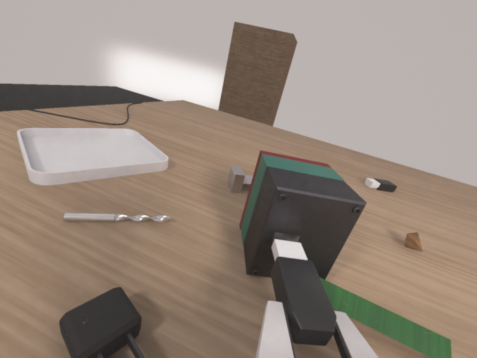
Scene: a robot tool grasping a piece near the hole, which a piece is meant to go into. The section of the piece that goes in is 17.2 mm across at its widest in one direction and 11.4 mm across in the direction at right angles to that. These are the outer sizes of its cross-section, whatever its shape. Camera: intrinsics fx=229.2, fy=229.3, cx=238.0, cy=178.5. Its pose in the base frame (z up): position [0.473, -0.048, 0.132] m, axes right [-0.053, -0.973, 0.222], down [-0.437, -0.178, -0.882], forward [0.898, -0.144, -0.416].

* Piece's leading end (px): [284, 247]
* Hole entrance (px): [284, 241]
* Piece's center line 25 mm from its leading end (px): [295, 280]
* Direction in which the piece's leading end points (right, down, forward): [-0.05, -0.45, 0.89]
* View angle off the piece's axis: 45 deg
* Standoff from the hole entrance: 6.8 mm
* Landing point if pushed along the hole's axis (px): [282, 240]

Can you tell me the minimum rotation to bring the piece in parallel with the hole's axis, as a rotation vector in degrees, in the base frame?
[0, 1, 0]

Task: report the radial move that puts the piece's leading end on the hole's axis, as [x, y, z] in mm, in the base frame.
[0.0, -1.9, -0.3]

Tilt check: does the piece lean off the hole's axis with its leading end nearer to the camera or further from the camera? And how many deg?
Nearer, 1 deg

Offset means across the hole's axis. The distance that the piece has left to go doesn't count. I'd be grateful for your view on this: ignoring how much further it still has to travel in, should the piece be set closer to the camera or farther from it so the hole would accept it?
farther

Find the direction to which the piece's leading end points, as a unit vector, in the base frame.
[1.00, 0.00, 0.01]
